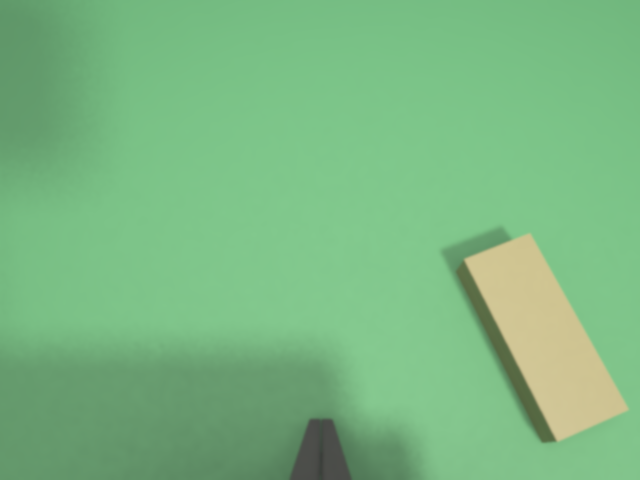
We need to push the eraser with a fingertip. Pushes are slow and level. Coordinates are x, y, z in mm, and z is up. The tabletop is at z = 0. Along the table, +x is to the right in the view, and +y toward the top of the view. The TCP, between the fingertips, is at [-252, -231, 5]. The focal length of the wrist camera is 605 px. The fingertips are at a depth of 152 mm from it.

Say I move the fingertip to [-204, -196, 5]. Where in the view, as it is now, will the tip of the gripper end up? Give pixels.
[500, 293]

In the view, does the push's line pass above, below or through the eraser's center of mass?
Above it

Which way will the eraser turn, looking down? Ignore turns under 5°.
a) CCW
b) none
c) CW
c
